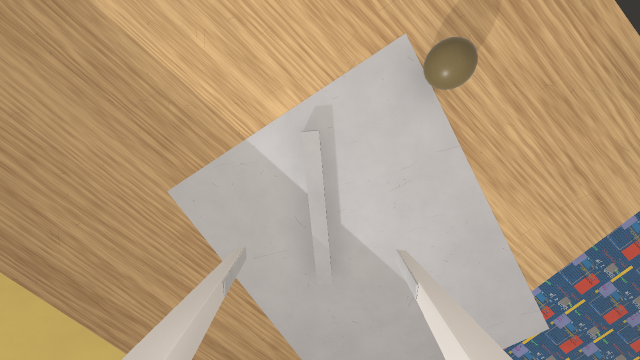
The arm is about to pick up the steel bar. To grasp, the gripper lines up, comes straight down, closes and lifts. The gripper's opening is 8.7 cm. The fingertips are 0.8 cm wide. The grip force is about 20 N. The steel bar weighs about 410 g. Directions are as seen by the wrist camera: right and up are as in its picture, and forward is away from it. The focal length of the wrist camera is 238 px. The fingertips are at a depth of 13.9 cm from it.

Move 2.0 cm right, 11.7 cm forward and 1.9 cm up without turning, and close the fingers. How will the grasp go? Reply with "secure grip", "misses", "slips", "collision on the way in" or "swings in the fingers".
secure grip

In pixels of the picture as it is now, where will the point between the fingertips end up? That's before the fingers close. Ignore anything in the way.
(339, 202)

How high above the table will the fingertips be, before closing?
0.9 cm

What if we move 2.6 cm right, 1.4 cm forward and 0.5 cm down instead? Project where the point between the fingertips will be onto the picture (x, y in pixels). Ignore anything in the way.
(361, 254)

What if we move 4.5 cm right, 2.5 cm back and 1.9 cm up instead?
(415, 230)

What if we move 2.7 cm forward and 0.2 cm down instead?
(320, 245)

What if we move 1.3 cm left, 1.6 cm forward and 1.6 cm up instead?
(299, 221)

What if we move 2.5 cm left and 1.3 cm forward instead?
(281, 247)

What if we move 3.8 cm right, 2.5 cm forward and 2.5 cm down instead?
(375, 278)

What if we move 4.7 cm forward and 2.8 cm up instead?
(320, 199)

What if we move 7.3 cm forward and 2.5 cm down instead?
(320, 256)
